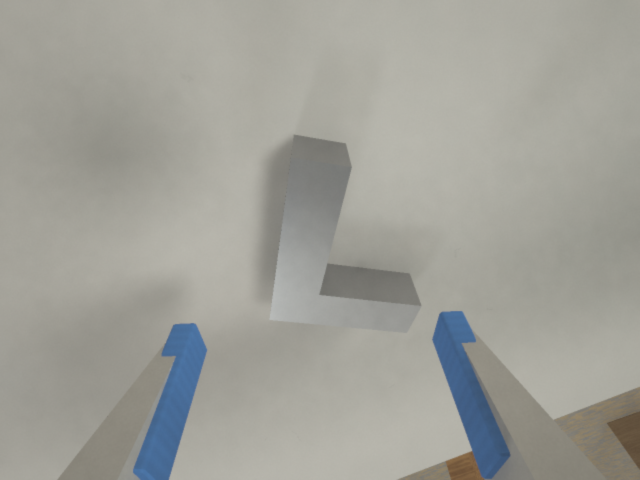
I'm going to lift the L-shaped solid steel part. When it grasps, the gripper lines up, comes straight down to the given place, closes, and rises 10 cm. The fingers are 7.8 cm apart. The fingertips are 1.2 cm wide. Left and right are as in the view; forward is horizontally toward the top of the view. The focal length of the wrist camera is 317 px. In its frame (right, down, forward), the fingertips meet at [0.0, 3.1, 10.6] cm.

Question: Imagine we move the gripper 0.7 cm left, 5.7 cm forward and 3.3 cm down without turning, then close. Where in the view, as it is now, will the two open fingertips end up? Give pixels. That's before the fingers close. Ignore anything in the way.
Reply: [167, 134] and [418, 122]

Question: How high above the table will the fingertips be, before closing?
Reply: 1.2 cm

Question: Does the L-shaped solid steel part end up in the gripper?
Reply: No.
